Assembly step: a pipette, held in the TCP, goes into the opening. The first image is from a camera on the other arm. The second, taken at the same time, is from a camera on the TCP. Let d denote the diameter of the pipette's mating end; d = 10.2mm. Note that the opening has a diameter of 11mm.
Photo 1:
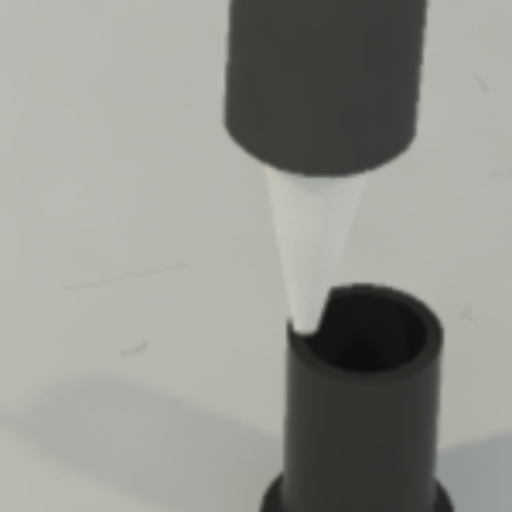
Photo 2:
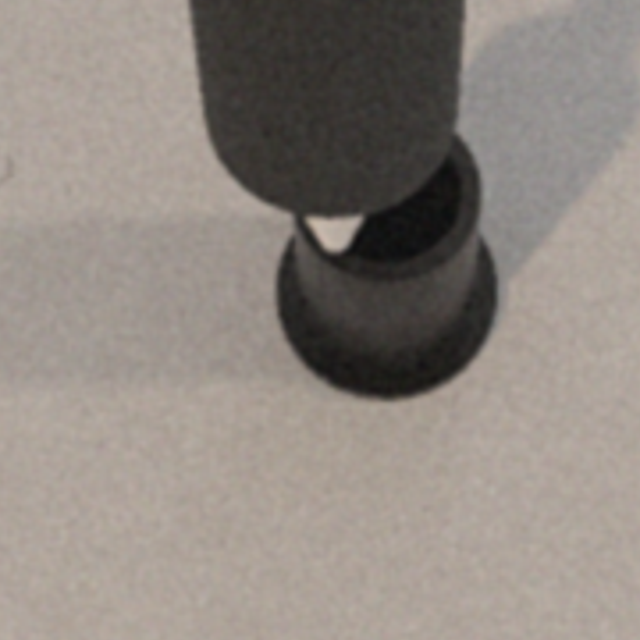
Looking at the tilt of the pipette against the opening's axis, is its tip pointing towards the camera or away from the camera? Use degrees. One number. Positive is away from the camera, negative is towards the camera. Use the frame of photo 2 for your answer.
-3

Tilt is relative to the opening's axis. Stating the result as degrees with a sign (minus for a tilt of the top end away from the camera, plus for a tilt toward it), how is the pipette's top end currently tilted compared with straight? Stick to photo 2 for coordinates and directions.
-3°

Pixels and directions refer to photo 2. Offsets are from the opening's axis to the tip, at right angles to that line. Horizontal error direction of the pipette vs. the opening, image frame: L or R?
L

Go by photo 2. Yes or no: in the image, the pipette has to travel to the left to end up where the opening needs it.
No

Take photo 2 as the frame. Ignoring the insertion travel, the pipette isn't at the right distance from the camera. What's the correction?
Move it farther from the camera.

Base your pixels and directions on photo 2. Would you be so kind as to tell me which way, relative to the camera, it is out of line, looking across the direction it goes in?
Toward the camera
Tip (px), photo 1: (305, 326)
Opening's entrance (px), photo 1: (365, 332)
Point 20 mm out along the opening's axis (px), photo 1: (372, 147)
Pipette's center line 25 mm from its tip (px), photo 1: (322, 82)
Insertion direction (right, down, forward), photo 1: [-0.02, 0.86, 0.51]
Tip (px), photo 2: (335, 237)
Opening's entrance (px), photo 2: (386, 191)
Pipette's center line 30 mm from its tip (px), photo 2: (329, 36)
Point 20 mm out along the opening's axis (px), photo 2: (385, 79)
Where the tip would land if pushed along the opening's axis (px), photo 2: (335, 248)
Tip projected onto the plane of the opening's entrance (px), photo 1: (304, 345)
